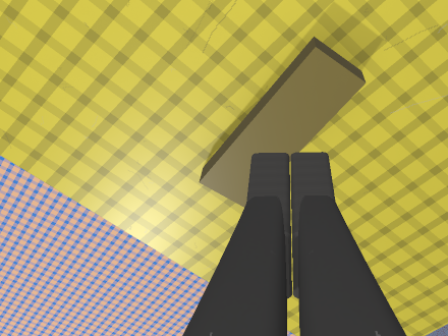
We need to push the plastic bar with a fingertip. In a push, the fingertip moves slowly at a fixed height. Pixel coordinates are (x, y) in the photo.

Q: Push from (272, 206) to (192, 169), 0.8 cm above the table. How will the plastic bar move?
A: It slides, and turns clockwise by about 35° (seen from above).
